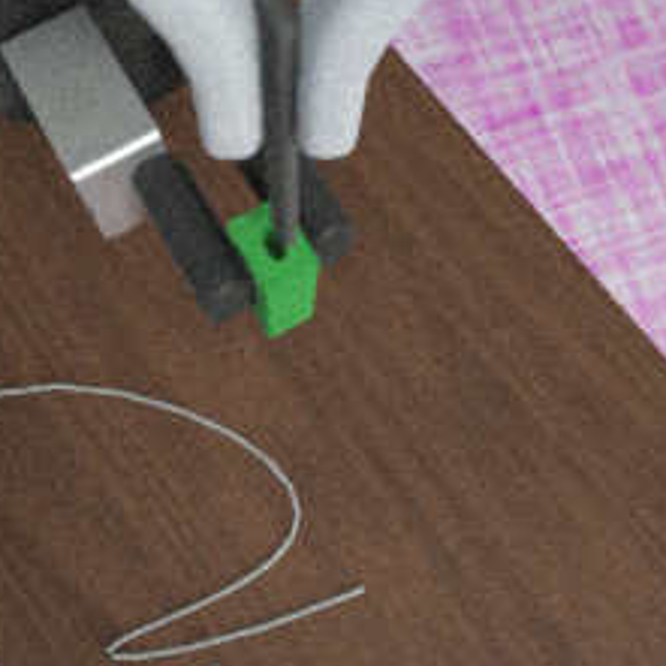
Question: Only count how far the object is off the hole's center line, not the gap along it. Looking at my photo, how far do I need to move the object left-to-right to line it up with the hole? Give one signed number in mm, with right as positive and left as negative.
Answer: -2.2 mm

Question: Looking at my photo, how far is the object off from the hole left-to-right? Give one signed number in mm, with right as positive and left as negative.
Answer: +2.2 mm

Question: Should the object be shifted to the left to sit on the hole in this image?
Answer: Yes

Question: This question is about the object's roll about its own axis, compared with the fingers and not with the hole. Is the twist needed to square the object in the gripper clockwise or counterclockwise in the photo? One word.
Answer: clockwise
